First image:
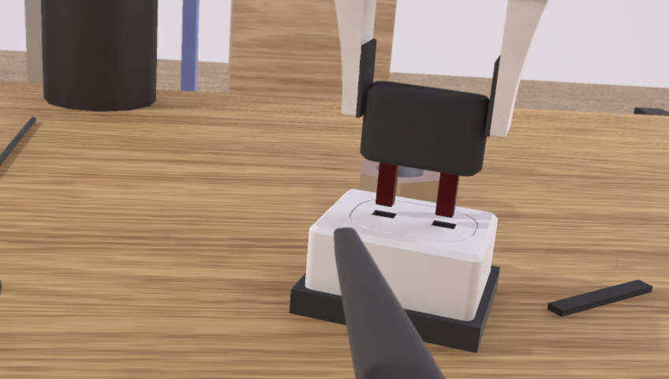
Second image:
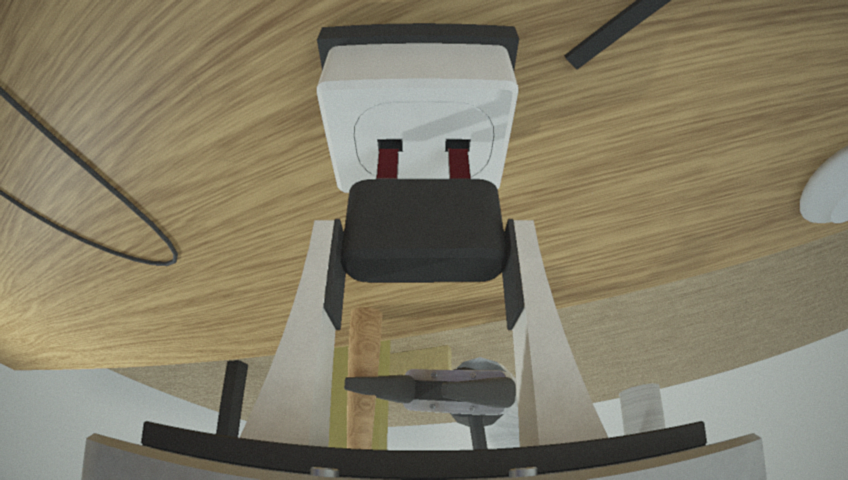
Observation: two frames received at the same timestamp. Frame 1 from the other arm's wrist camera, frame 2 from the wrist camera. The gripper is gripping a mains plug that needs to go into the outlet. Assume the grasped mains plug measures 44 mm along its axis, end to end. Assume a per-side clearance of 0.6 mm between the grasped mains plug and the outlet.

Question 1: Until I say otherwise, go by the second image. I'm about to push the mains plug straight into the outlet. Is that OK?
Yes. It's lined up and straight, so push it straight in.
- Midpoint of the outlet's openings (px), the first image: (413, 219)
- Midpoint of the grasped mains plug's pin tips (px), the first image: (414, 209)
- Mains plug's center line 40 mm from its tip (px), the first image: (427, 100)
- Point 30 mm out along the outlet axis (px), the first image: (423, 138)
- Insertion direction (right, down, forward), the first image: [-0.08, 0.95, 0.32]
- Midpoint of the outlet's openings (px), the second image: (424, 145)
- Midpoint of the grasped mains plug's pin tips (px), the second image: (423, 152)
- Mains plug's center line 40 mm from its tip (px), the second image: (424, 258)
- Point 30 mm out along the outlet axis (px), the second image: (424, 218)
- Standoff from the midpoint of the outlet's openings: 3.5 mm
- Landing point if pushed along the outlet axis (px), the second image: (423, 144)
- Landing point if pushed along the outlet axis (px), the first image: (413, 219)
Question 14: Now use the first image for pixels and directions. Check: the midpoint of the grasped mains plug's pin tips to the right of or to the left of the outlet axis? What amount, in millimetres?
Left, 0.2 mm
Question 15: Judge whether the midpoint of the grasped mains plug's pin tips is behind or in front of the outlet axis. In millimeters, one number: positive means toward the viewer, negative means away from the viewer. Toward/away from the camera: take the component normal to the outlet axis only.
-0.2
